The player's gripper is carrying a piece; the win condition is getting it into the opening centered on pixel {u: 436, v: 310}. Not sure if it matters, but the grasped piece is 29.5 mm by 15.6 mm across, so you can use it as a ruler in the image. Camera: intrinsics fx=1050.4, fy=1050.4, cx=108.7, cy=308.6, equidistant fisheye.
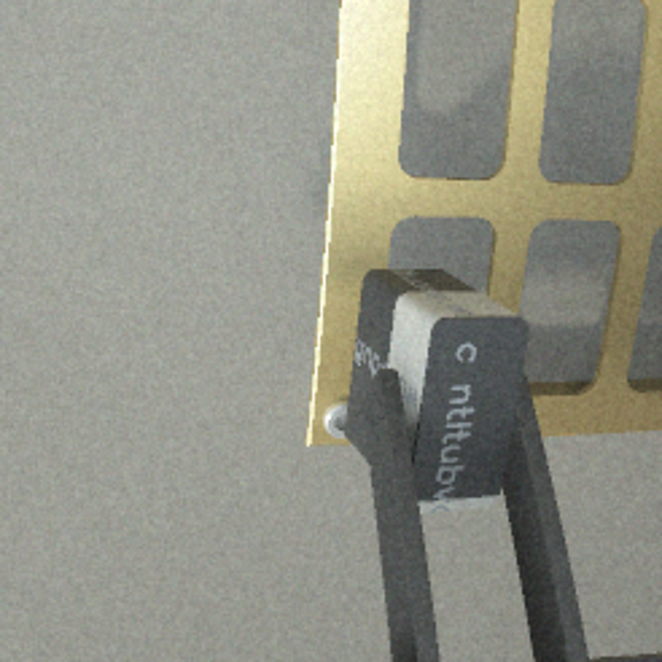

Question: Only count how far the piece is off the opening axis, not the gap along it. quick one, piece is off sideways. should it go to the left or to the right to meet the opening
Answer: to the right
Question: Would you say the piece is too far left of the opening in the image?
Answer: Yes
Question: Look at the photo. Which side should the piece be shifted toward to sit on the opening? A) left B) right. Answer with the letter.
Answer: B
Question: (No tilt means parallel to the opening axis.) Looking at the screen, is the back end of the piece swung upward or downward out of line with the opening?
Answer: upward
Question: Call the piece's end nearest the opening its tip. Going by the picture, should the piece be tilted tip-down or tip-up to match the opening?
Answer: tip-up
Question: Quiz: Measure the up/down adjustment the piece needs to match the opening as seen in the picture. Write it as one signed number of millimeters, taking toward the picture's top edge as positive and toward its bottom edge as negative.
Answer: +5.0 mm
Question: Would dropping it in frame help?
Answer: No
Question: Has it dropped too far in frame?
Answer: Yes
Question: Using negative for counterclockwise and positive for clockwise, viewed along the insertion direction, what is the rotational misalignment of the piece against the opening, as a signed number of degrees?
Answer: +2°
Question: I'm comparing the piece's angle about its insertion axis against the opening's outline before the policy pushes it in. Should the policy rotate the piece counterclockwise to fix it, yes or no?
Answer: Yes.
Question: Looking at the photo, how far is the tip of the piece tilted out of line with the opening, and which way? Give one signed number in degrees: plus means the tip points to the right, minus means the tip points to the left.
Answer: -6°
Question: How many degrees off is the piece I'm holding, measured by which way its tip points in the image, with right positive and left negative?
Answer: -6°
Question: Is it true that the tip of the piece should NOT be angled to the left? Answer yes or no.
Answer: yes
